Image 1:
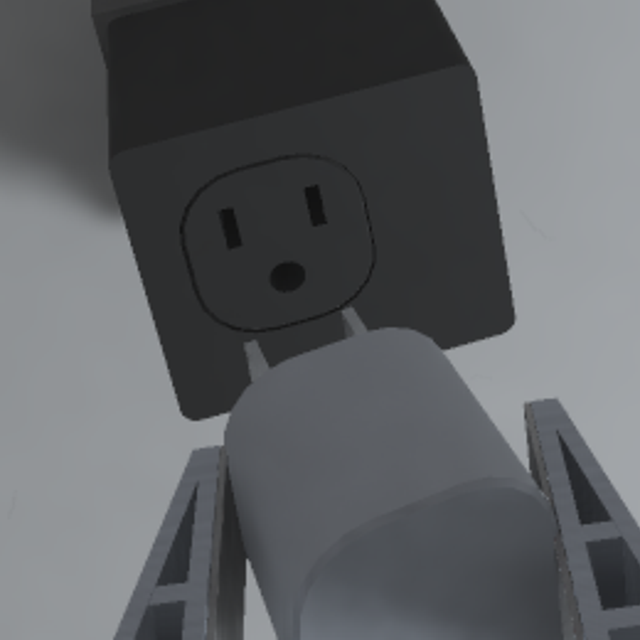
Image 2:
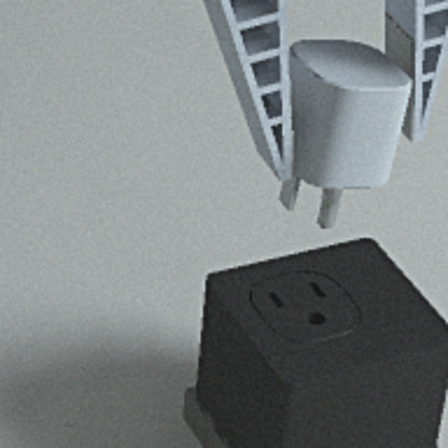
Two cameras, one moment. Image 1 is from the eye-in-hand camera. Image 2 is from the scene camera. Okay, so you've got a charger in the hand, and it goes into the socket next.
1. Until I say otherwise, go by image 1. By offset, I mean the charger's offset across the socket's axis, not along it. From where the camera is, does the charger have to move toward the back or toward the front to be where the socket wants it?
back

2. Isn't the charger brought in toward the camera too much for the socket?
Yes

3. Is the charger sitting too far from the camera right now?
No

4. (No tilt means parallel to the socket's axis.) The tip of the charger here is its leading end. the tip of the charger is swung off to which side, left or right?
left

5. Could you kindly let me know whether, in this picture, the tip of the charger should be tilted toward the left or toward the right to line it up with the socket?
The tip should be tilted toward the right.

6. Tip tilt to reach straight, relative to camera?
6° toward the camera.

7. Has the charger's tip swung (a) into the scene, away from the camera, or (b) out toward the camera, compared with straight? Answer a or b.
a

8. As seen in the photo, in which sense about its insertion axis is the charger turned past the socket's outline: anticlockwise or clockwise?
clockwise

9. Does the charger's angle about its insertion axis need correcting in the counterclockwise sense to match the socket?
Yes.
